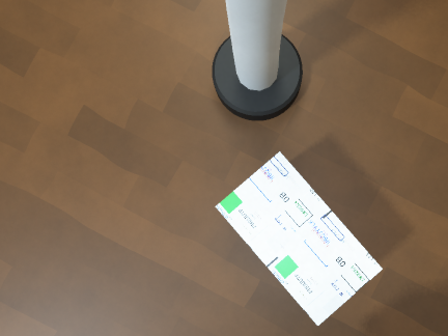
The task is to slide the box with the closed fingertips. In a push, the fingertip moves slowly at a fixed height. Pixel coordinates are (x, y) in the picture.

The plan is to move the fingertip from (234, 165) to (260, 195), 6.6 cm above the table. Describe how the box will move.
It slides along with almost no turn.
